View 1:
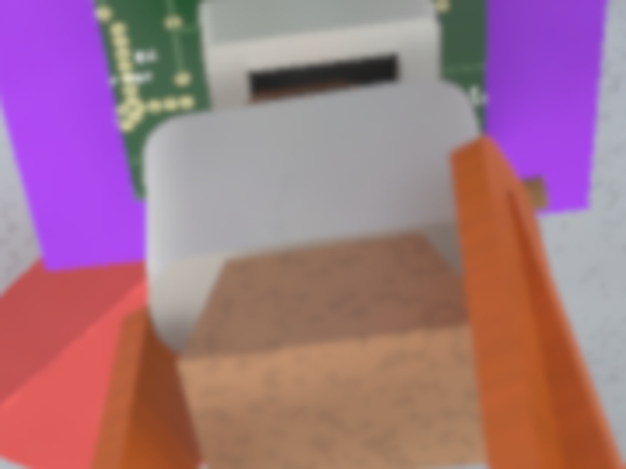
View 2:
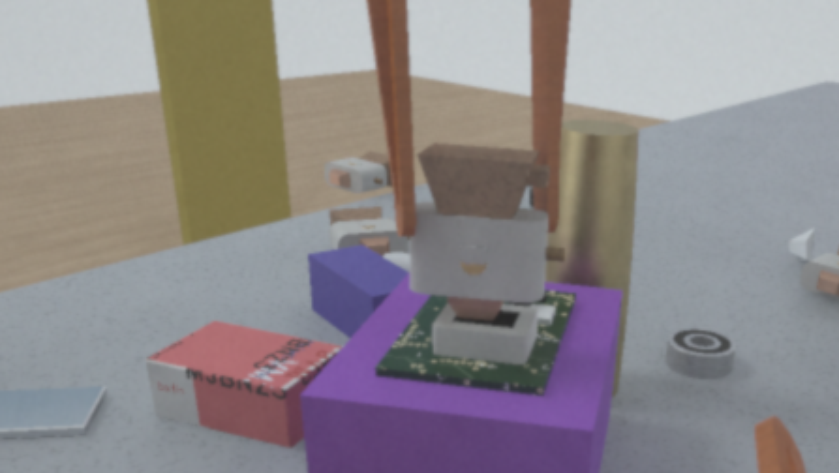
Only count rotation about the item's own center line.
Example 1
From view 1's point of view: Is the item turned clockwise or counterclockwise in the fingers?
Clockwise
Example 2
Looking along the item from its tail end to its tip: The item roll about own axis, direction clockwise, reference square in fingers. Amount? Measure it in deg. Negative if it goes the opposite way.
25
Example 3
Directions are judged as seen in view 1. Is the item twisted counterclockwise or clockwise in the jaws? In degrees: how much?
Clockwise, 25°
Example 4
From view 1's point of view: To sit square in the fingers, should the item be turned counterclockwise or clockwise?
Counterclockwise
